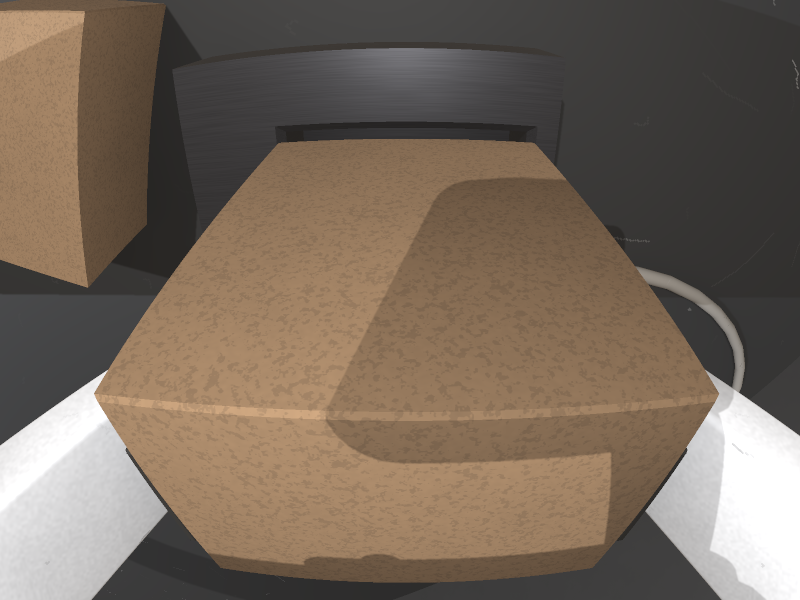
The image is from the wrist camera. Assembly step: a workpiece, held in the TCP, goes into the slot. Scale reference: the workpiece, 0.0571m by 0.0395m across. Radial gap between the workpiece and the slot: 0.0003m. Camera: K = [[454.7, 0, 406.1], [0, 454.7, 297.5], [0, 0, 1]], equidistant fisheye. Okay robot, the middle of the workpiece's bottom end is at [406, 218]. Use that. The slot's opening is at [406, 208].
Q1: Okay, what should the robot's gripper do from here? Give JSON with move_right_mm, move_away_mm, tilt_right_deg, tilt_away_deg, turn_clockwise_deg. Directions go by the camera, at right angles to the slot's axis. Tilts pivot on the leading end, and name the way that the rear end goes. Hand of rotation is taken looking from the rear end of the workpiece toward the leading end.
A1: {"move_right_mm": -0.1, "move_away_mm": -0.1, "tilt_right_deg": 0, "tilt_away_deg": 0, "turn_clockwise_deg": 0}
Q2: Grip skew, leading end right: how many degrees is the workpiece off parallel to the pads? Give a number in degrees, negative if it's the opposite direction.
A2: 0
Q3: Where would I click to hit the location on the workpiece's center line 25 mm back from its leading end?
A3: [406, 275]
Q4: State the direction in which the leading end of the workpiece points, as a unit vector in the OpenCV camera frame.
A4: [0.00, -0.58, 0.81]
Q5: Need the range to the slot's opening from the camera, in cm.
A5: 11.4 cm
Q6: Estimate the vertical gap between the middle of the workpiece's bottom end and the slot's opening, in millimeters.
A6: 5.9
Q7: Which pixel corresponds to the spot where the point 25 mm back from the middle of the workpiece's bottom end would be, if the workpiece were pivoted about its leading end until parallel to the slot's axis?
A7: [406, 275]
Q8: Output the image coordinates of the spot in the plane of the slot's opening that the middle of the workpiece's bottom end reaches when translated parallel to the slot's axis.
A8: [406, 208]
